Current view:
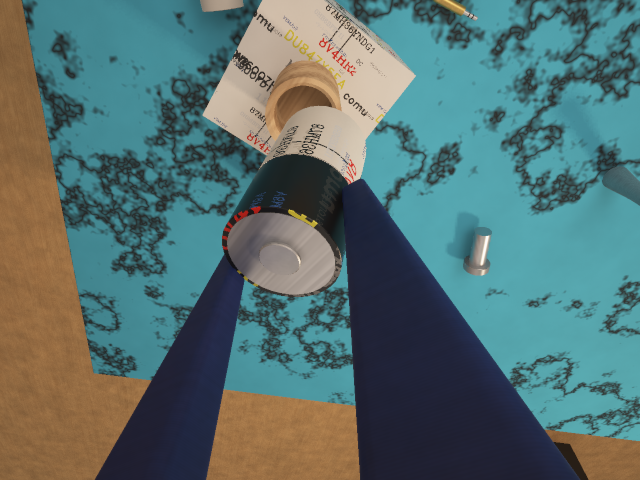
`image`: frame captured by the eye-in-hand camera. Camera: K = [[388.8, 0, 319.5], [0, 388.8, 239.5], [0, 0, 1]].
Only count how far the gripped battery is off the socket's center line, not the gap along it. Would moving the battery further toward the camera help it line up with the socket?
No

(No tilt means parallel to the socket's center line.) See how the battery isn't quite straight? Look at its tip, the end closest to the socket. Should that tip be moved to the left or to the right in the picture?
Left

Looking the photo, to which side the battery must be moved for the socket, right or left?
Left

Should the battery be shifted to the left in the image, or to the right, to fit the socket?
It should be shifted to the left.

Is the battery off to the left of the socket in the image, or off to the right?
It's off to the right.

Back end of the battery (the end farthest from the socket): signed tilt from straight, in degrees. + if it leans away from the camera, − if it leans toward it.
7°

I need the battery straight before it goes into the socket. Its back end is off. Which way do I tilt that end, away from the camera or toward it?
Toward the camera.
